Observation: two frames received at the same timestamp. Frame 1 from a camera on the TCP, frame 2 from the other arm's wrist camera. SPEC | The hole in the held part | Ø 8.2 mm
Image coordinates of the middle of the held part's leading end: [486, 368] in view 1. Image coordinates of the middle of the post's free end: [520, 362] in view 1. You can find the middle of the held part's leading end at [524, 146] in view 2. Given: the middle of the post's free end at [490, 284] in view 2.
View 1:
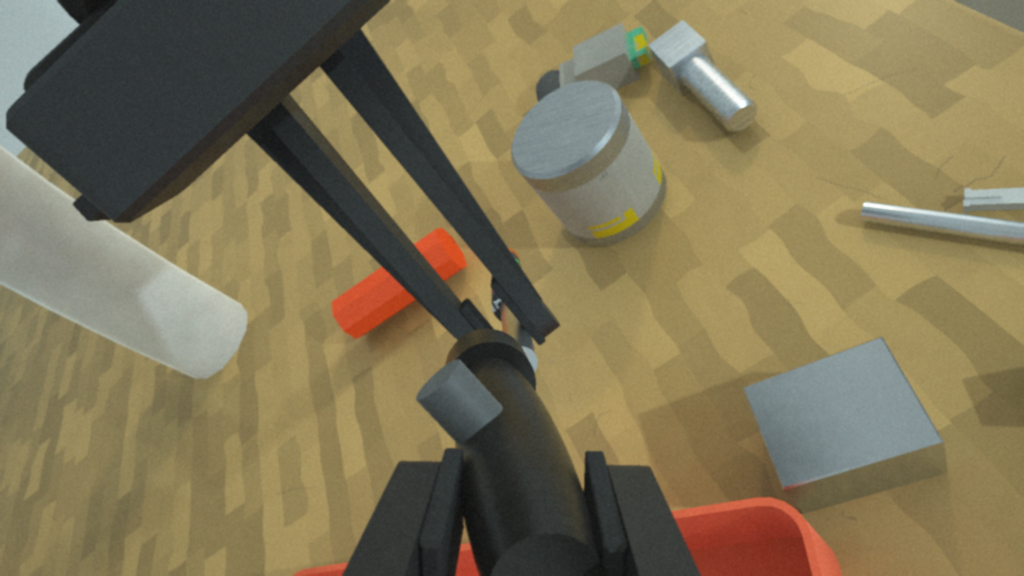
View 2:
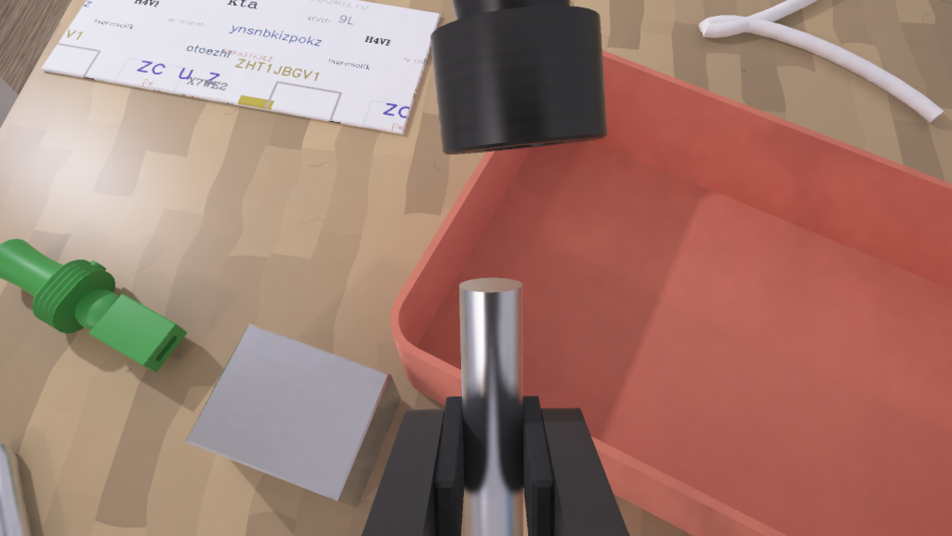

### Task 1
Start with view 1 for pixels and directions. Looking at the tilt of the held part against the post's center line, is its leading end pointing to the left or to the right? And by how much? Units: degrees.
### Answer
left, 5°

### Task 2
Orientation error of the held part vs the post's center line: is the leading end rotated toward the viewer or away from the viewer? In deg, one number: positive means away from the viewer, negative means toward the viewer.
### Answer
1

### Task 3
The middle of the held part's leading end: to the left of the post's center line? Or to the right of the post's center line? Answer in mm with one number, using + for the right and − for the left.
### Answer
-7.4

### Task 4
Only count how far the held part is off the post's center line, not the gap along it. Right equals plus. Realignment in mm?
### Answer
7.4 mm

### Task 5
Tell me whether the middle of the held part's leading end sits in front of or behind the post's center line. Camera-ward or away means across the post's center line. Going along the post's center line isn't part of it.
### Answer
in front

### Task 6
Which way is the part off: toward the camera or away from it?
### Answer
Toward the camera, 4.2 mm.
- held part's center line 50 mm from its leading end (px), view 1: [517, 481]
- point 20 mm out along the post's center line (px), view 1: [525, 392]
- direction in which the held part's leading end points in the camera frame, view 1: [-0.12, -0.15, 0.98]
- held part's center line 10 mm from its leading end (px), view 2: [515, 44]
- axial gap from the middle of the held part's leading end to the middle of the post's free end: 16.2 mm
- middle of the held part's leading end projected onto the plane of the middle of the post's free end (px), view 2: [524, 300]
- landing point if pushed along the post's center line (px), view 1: [487, 347]
